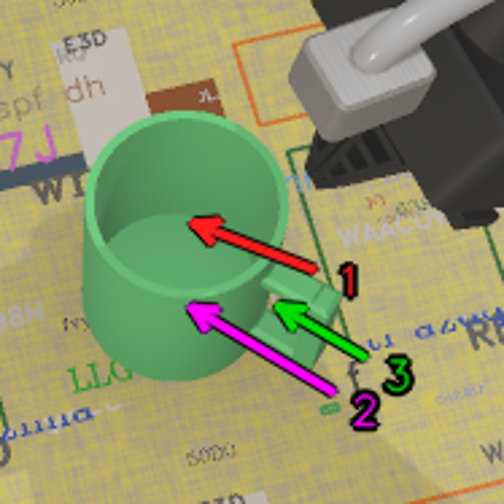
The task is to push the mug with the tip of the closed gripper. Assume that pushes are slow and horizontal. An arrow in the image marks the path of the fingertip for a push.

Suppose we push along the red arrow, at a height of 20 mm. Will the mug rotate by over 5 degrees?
Yes
